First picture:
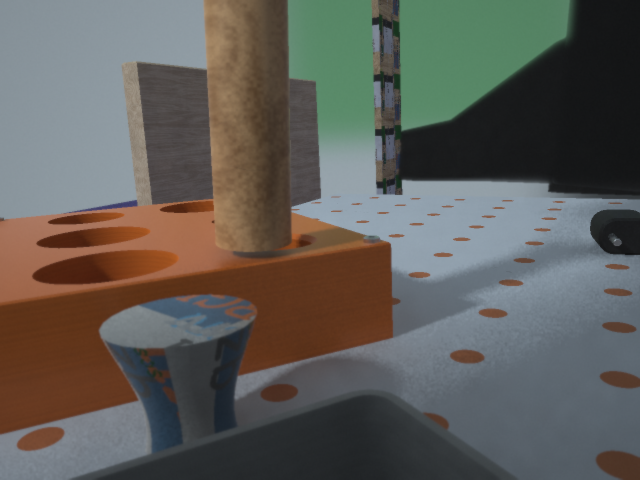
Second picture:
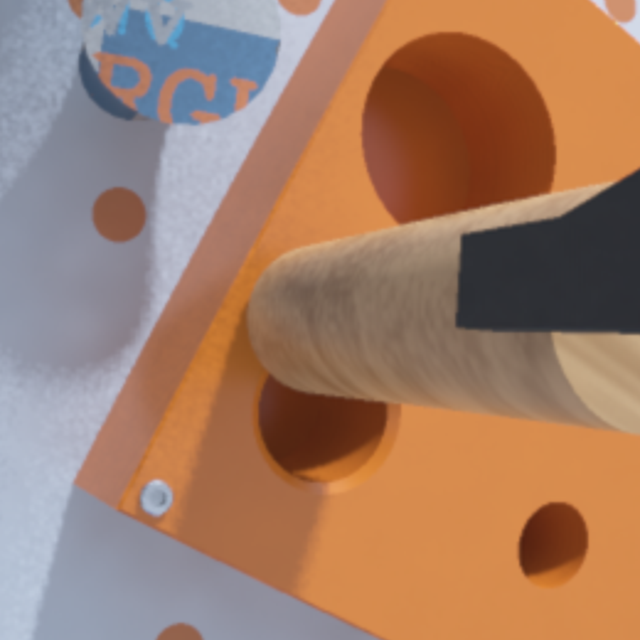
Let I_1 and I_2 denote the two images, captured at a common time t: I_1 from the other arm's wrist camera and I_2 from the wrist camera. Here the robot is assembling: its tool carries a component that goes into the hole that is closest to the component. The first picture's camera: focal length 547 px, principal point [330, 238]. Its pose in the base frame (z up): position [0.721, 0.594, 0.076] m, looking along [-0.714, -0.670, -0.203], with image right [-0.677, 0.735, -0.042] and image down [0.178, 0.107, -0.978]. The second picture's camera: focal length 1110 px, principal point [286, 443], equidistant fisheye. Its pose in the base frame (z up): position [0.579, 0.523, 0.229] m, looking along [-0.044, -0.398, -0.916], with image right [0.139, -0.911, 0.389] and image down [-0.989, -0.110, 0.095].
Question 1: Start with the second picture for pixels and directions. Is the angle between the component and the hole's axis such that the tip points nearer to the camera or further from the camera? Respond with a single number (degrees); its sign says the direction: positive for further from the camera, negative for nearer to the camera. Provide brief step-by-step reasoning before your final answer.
Tip at [317, 319]
50 mm back along its center line: [436, 313]
If it were straight, that would be at [454, 317]
The difference has a component of 17.4 px nearer to the camera
At about 5.68 px/mm, that's 17.4 / 5.68 = 3.1 mm
Its rear end leans asin(3.1 / 50) = 4° that way, so its tip points further from the camera
So: 4
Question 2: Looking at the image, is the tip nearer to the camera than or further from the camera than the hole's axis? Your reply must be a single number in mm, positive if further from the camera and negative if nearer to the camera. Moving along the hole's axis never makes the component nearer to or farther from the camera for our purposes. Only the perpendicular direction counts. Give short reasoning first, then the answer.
The second picture: tip at [317, 319], hole at [328, 412]
The first picture: tip at [254, 241], hole at [277, 241]
Let g be the gap along the axis, d the offset away from the second picture's camera, and s the offset downward in the second picture
s ≈ -18.0 mm
In the second picture it looks -5.0 mm out along the axis: 0.43 g + 0.9 d + 0.09 s = -5.0
In the first picture it looks 0.5 mm out along the axis: 0.98 g + 0.14 d + 0.14 s = 0.5
Solving: g = 3.9 mm, d = -5.6 mm
So: -5.6
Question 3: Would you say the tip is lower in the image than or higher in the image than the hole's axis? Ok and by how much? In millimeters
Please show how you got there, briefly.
Tip at [317, 319], hole at [328, 412]
Gap along the axis ≈ 4.0 mm
Pushed straight in, it lands at [309, 319]
Its miss has a component of 91.7 px toward the top of the picture
Scale that way ≈ 5.09 px/mm
Offset = 91.7 / 5.09 = 18.0 mm
So: Higher, 18.0 mm
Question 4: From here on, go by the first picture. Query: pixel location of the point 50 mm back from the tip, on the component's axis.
[249, 104]
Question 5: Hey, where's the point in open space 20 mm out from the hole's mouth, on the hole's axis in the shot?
[274, 192]
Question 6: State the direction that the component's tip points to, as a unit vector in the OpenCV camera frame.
[0.00, 0.97, 0.25]
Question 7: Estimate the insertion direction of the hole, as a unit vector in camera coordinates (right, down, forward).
[0.04, 0.98, 0.20]
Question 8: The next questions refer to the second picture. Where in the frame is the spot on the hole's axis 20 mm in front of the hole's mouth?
[375, 420]
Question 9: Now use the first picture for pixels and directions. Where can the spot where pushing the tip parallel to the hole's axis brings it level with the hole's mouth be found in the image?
[254, 252]
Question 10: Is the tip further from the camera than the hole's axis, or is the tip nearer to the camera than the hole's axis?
Nearer
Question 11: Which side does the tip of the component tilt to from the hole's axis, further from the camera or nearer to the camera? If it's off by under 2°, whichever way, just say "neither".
Further
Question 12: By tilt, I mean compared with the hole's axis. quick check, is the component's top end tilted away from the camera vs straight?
no
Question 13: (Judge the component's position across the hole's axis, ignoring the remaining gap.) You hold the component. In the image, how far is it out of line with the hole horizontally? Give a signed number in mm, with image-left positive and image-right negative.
+9.0 mm
